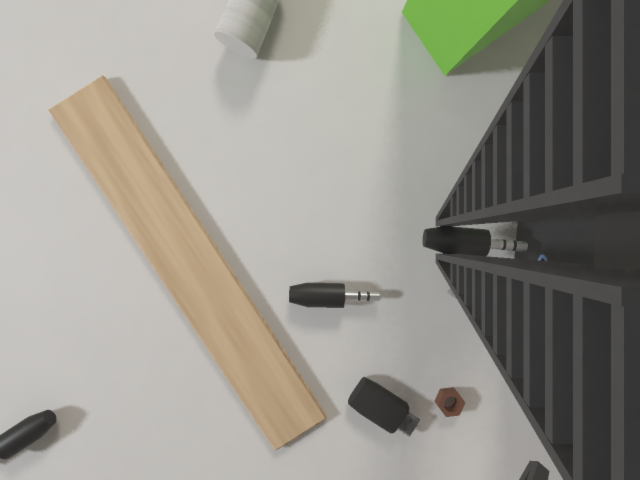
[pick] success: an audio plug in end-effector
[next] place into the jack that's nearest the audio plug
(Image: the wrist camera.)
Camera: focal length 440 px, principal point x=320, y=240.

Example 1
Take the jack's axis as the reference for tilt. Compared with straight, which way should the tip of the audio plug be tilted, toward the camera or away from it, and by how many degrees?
Away from the camera, 3.4°

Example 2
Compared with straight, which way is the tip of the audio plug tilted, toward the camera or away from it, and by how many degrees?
Toward the camera, 3.4°

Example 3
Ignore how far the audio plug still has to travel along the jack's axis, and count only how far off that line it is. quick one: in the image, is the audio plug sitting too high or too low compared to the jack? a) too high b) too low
a

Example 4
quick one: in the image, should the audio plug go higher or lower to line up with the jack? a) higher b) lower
b

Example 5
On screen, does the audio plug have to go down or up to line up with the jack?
Down
